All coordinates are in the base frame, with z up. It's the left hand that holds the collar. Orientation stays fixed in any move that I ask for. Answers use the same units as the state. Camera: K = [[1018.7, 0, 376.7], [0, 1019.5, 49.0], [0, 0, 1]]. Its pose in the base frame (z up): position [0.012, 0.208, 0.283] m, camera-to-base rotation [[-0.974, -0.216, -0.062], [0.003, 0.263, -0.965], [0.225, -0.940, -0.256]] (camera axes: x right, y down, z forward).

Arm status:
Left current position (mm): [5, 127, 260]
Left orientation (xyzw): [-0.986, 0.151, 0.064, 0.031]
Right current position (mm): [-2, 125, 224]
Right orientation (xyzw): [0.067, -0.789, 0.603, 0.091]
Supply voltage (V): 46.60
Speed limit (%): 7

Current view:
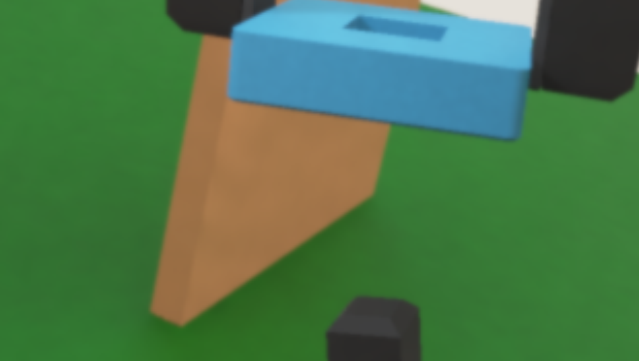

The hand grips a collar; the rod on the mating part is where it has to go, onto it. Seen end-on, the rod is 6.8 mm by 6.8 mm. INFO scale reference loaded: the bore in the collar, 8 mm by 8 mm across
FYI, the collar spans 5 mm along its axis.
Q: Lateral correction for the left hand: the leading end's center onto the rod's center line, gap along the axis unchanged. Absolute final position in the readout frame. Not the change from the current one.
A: [7, 125, 259]
